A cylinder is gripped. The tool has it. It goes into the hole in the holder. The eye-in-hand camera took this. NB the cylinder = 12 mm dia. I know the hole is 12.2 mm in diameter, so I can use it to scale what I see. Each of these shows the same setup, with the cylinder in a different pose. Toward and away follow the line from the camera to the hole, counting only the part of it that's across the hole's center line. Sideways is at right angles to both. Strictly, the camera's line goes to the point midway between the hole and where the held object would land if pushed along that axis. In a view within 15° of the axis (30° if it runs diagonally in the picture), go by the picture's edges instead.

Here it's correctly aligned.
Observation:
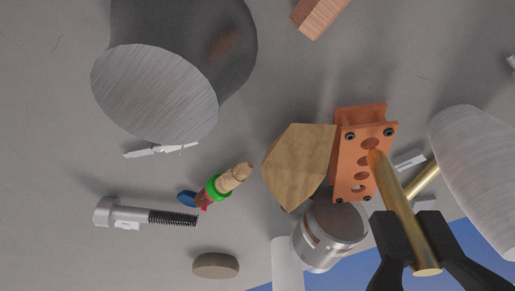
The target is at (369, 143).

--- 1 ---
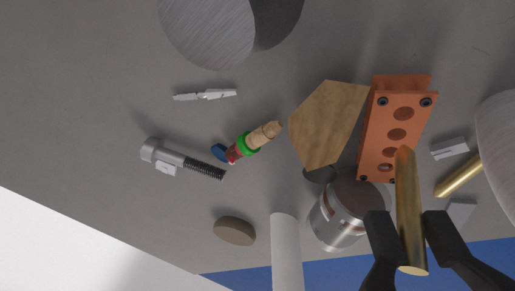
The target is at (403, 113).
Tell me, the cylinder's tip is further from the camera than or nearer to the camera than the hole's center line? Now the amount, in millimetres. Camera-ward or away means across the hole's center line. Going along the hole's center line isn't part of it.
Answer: further, 11.2 mm
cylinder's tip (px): (403, 146)
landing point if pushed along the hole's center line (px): (400, 127)
